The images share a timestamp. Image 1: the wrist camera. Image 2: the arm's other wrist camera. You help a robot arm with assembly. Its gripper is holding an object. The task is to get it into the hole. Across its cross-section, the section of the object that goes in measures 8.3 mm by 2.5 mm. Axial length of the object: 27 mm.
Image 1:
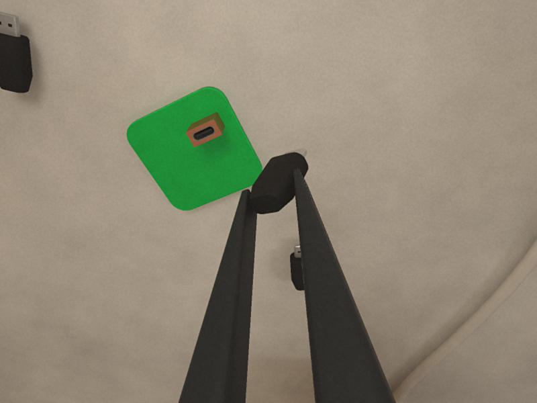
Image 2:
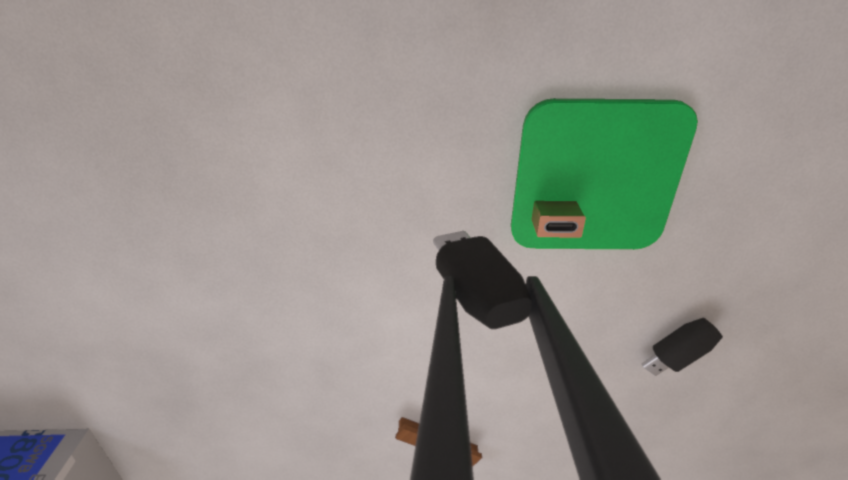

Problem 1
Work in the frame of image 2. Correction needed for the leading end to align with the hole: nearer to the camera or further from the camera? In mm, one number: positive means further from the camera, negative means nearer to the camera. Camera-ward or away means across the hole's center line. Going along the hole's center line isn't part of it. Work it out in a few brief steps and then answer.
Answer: Image 2: leading end at (449,237), hole at (561,226)
Image 1: leading end at (295,153), hole at (203,133)
Let g be the gap along the axis, d the offset away from image 2's camera, and s the offset to the right in image 2
s ≈ -27.0 mm
In image 2 it looks -7.5 mm out along the axis: 0.56 g + 0.81 d + 0.14 s = -7.5
In image 1 it looks 28.5 mm across the axis (right is positive): -0.96 d - 0.28 s = 28.5
Solving: g = 24.9 mm, d = -21.8 mm
Final answer: +21.8
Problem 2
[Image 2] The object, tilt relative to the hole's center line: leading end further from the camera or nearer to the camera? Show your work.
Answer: If it were straight, the object would be seen about 32° from end-on
It's seen about 40° from end-on
Its tail end leans 40 - 32 = 8° further from the camera, so its leading end points nearer to the camera
Final answer: nearer
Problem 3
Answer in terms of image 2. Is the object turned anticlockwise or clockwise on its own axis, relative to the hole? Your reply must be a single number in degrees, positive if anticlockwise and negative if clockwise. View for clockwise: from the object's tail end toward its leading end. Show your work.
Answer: Across its leading end, its midline runs from (432,240) to (466,233)
Matched to the hole, that would run from (432,240) to (466,234)
So it's rolled about 0°
Final answer: 0
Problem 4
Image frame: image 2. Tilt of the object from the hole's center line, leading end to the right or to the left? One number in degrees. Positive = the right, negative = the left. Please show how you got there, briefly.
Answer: Leading end at (449,237)
20 mm back along its center line: (491,290)
If it were straight, that would be at (453,294)
The difference has a component of 35.6 px to the right
At about 5.25 px/mm, that's 35.6 / 5.25 = 6.8 mm
Its tail end leans asin(6.8 / 20) = 20° that way, so its leading end points to the left
Final answer: -20
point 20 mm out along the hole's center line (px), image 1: (193,154)
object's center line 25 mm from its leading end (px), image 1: (267,200)
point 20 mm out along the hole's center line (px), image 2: (580,269)
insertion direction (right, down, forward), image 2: [0.01, -0.54, 0.84]
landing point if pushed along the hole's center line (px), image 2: (446,187)
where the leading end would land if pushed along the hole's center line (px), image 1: (293,126)
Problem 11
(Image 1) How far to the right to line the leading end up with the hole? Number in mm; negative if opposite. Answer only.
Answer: -32.8
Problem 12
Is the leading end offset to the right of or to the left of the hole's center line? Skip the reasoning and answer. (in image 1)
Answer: right
